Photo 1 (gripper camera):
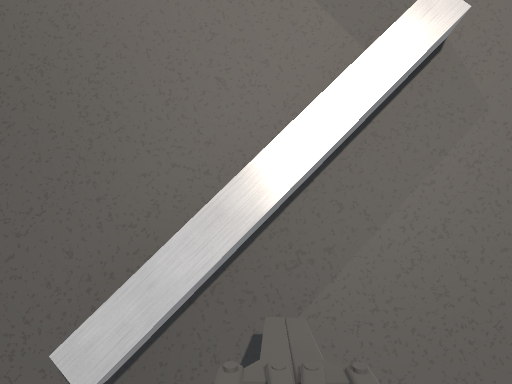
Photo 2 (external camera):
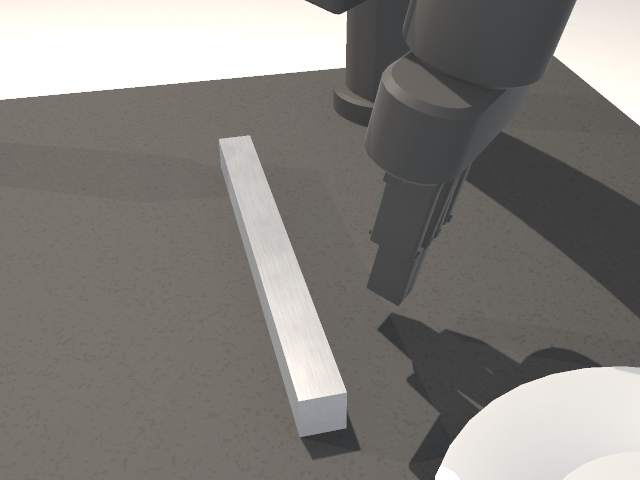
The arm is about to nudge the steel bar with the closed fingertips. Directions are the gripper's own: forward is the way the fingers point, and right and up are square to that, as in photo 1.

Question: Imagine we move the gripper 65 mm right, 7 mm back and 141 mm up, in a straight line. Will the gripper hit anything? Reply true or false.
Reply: false

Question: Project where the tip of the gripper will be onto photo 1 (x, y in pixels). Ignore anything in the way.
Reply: (436, 22)

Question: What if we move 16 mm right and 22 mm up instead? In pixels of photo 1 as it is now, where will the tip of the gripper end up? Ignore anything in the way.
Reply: (320, 292)
